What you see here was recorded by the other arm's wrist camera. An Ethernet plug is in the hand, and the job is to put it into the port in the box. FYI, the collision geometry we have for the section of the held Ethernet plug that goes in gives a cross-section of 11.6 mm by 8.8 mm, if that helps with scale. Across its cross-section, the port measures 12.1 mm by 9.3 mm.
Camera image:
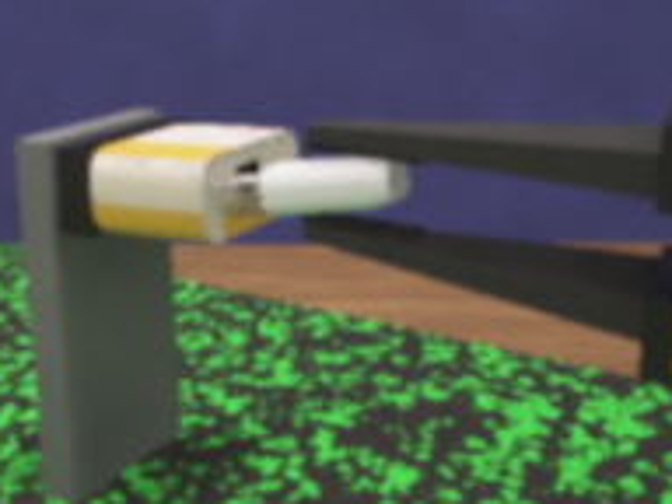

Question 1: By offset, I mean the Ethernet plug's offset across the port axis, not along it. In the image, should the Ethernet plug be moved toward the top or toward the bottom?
Top

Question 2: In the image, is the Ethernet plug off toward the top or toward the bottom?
Bottom

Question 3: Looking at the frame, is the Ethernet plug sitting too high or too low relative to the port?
Too low

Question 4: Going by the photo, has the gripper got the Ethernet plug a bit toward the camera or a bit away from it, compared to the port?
A bit toward the camera, 19.1 mm.

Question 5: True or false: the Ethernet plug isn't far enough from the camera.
True

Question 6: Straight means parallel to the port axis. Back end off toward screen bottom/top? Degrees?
Toward screen top, 8.1°

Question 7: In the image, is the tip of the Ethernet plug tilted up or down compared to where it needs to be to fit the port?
down
